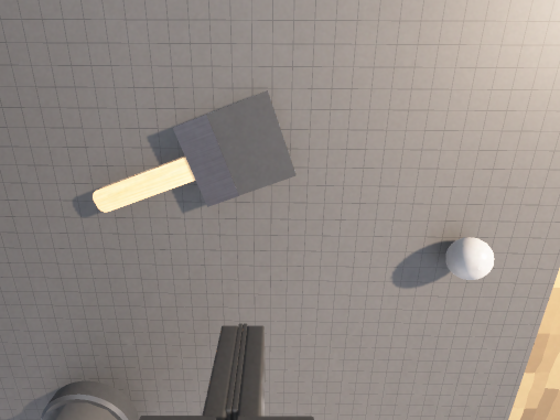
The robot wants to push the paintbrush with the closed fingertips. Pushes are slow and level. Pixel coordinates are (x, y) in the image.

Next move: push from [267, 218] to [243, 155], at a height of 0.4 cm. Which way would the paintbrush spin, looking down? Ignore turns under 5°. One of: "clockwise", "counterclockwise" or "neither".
counterclockwise
